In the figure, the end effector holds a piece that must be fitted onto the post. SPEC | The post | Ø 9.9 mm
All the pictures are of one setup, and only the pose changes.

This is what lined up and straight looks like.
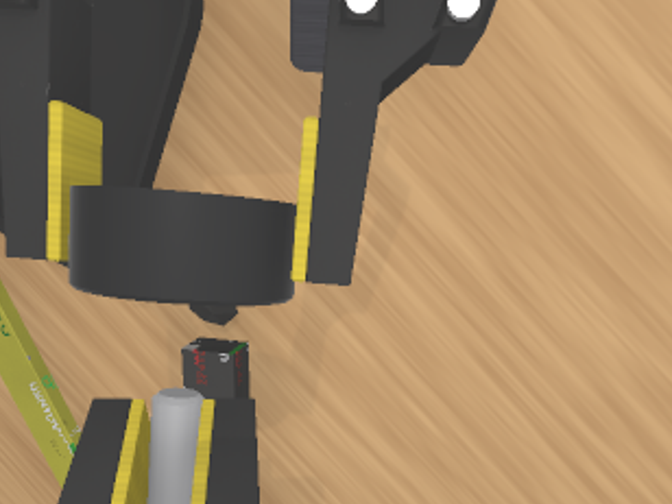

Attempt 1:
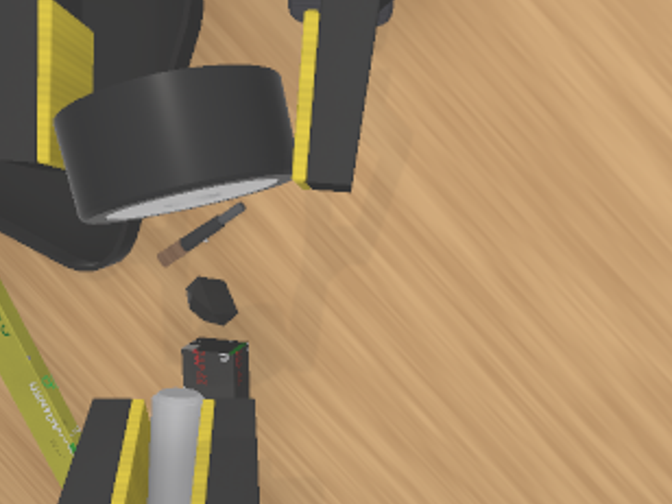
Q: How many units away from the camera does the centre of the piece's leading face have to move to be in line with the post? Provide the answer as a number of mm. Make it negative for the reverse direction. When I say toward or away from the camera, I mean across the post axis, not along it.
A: -1.4

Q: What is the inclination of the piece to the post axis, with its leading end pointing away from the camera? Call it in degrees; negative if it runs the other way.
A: -3

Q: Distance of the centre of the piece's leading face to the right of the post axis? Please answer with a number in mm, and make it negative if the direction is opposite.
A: 0.8
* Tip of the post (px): (179, 392)
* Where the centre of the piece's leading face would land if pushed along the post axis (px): (183, 391)

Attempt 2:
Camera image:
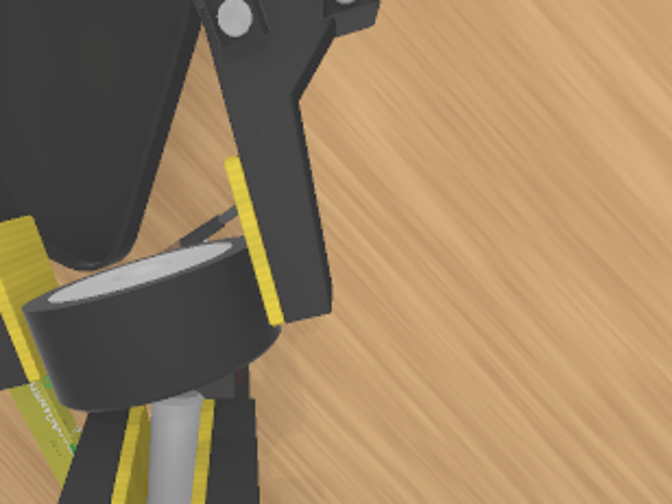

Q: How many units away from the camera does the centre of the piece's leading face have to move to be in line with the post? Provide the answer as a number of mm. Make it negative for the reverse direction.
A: 5.9

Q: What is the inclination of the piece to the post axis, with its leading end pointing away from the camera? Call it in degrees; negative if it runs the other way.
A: 4

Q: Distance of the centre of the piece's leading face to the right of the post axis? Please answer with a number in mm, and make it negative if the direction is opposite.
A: -1.4
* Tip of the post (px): (179, 392)
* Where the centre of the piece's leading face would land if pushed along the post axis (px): (170, 400)

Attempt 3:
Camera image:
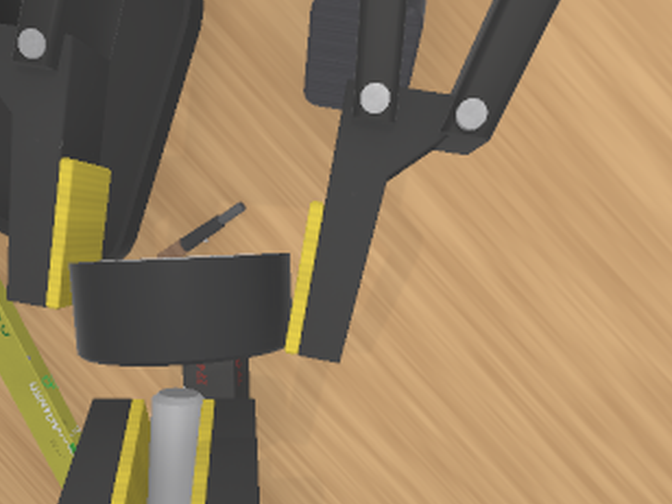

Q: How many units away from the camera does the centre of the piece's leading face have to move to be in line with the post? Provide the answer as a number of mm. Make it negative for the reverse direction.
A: -2.5

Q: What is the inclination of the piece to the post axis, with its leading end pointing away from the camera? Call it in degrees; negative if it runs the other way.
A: -2

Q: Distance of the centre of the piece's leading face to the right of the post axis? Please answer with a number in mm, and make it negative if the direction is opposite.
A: 1.3
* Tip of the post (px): (179, 392)
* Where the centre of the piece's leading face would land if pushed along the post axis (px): (185, 389)

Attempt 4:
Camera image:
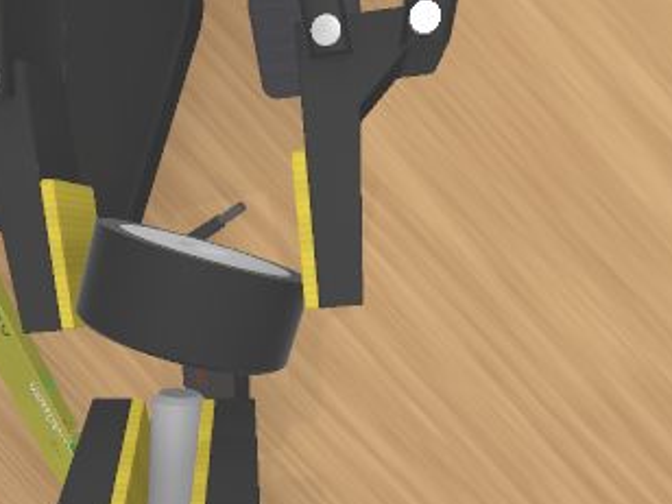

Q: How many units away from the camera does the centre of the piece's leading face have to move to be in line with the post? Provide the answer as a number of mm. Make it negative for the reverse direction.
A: -2.0

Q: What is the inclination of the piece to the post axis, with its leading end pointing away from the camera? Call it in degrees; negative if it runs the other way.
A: 4

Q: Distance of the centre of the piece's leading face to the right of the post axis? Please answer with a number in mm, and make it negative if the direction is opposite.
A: 0.4
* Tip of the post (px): (179, 392)
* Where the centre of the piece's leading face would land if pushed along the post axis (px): (181, 390)

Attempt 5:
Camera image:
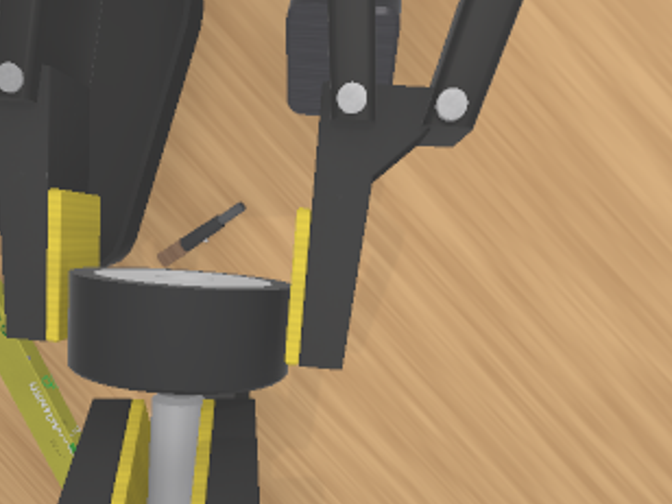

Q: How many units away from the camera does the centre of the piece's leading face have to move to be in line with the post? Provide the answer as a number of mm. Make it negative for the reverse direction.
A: -0.1

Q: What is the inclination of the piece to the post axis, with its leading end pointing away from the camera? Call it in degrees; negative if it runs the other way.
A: 0

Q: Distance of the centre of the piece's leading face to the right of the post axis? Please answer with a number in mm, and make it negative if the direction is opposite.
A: 0.0
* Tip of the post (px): (179, 392)
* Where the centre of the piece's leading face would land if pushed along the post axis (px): (179, 392)

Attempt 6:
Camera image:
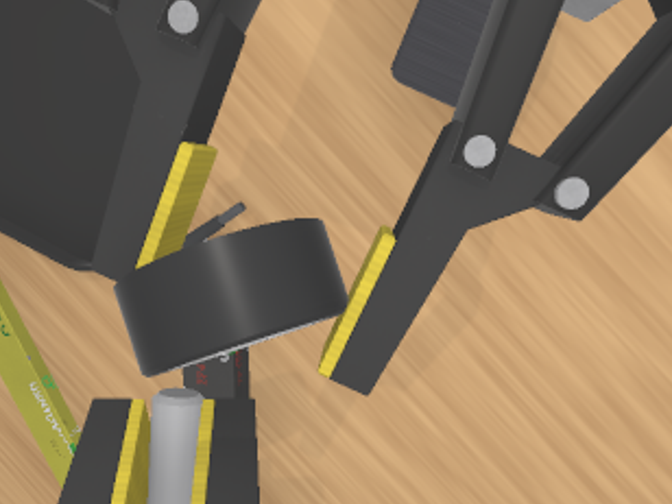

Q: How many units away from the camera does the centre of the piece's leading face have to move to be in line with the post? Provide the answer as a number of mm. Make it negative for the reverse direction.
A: 1.4

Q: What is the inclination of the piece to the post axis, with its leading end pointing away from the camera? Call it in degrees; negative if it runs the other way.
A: -12

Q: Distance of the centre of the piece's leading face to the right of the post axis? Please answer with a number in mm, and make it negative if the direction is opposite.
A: 12.4
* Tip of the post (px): (179, 392)
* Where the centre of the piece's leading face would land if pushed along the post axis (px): (245, 398)

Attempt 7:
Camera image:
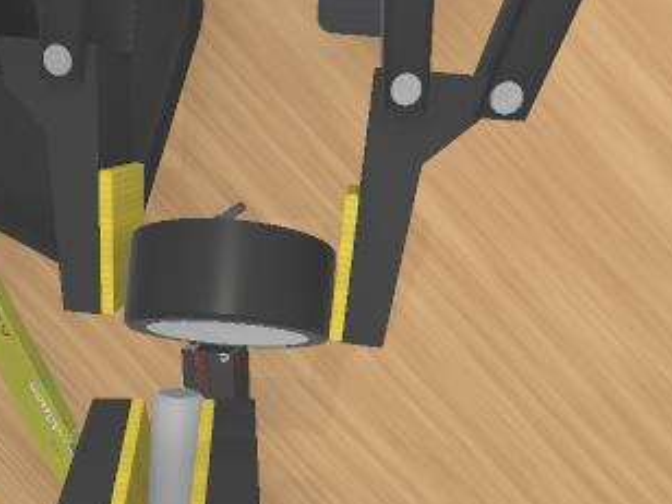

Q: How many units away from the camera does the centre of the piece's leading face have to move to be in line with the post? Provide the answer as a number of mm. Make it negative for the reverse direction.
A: -5.4

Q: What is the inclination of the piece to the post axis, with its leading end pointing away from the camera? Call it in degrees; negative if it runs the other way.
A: -17

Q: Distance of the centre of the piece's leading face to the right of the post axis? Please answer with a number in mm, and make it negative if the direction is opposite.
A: 8.7
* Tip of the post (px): (179, 392)
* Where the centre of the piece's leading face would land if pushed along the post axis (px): (224, 387)
